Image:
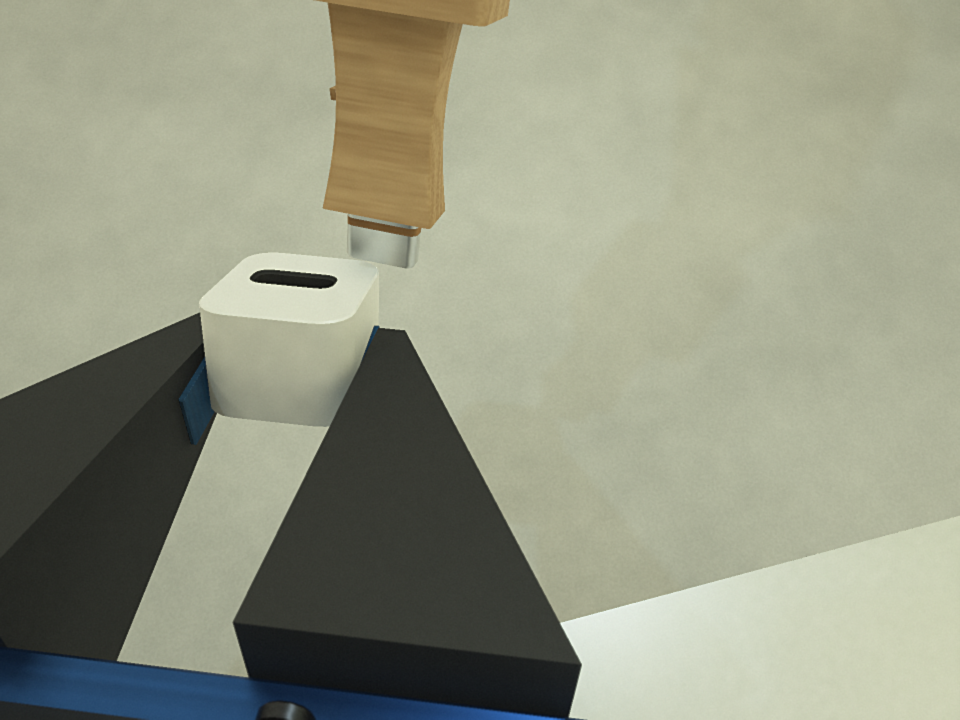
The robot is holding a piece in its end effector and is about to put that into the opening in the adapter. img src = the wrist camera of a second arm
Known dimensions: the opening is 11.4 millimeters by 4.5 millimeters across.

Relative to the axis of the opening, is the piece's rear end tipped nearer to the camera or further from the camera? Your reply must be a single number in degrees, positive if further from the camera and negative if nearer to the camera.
-3

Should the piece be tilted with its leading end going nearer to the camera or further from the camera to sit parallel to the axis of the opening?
Nearer

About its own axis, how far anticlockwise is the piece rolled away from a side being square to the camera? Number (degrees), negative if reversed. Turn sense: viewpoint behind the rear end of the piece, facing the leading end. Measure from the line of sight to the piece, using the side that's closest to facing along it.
-17

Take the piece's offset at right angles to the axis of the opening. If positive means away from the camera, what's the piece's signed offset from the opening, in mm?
+3.8 mm

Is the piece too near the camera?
No

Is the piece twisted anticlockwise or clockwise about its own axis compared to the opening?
Clockwise

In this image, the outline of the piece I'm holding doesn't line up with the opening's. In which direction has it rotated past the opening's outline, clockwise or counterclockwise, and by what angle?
Clockwise, 6°.

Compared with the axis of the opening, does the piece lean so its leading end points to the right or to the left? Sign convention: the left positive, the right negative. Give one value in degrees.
3

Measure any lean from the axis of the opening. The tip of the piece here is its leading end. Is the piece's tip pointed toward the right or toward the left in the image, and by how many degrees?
Toward the left, 3°
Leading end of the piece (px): [382, 258]
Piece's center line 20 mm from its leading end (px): [390, 125]
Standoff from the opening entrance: 1.8 mm
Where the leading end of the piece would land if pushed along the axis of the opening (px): [382, 269]
